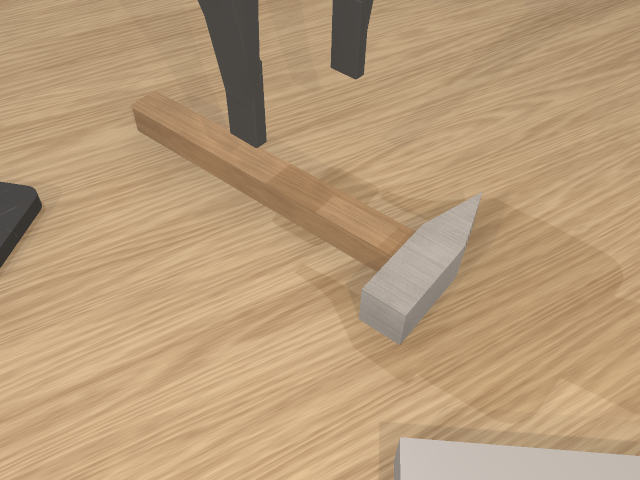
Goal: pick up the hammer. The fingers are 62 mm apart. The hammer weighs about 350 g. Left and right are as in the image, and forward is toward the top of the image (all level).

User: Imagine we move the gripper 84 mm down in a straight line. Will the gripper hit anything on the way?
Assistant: Yes
